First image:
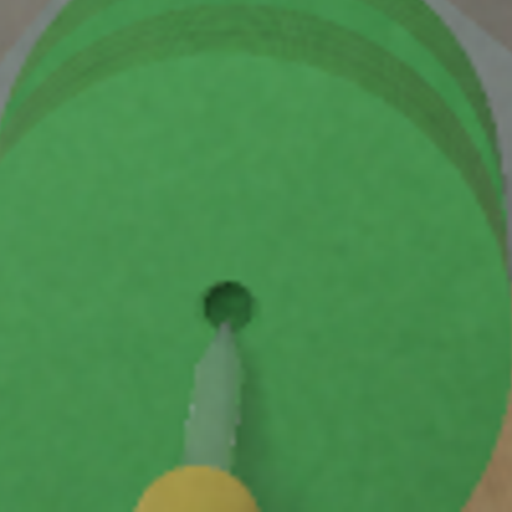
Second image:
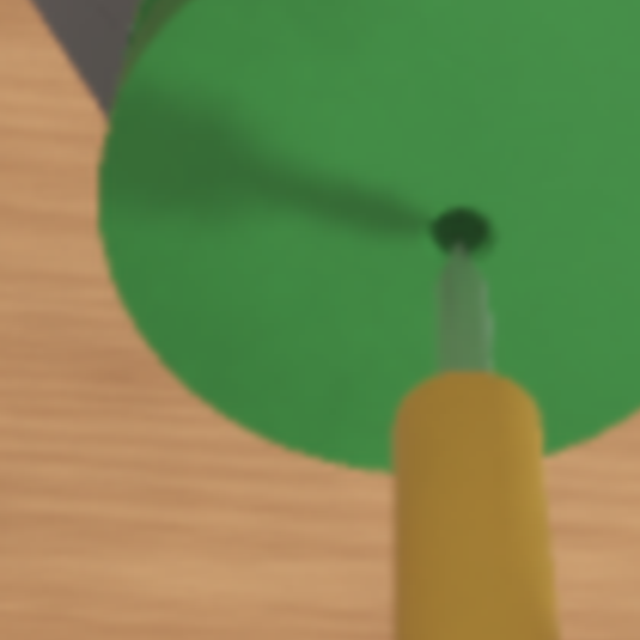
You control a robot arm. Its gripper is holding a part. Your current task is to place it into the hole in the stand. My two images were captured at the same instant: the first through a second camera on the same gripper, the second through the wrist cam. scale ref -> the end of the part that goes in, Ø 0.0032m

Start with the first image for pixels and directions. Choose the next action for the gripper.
It's lined up and straight, so slide it straight in.
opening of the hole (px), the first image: [228, 312]
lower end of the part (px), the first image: [226, 324]
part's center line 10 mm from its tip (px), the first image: [210, 433]
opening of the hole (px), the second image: [459, 236]
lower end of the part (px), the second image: [458, 245]
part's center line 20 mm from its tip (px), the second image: [468, 455]
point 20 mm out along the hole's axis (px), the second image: [467, 444]
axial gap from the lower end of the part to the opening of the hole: 1.1 mm
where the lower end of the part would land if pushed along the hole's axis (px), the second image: [458, 236]
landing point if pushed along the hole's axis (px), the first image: [227, 314]

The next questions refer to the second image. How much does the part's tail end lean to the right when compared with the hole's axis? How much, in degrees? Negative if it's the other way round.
0

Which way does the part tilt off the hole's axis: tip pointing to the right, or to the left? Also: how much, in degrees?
0 degrees
